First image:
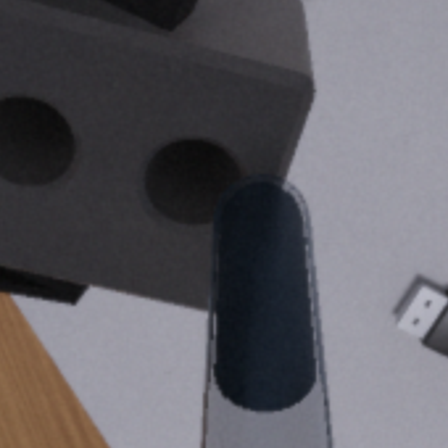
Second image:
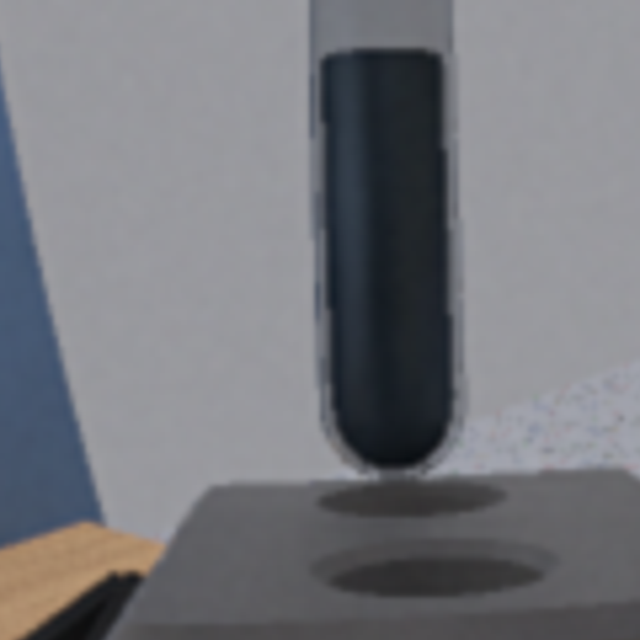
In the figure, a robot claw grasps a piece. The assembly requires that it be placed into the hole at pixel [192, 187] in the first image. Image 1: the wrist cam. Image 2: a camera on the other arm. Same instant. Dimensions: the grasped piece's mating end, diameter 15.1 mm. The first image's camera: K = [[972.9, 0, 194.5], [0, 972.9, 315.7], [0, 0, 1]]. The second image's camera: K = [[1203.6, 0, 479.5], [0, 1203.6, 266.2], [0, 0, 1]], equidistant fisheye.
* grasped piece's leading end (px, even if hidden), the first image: (261,198)
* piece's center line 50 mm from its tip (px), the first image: (265,410)
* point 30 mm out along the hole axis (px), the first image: (182,297)
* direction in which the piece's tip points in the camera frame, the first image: [0.04, -0.60, 0.80]
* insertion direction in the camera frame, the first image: [0.04, -0.60, 0.80]
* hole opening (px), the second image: (412,498)
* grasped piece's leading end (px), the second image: (395,478)
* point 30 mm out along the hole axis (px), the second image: (400,179)
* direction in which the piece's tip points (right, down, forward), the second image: [0.03, 1.00, -0.01]
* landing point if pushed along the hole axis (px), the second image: (395,479)
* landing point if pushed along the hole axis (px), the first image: (261,198)
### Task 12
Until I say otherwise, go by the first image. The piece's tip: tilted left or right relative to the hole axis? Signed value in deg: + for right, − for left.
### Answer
0
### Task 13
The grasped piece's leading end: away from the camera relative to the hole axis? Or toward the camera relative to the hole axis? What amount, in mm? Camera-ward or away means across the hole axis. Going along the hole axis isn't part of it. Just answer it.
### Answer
away, 1.7 mm
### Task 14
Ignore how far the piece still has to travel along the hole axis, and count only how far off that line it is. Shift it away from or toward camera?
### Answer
Toward
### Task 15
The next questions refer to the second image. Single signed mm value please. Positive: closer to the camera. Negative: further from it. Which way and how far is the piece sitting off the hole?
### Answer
-11.1
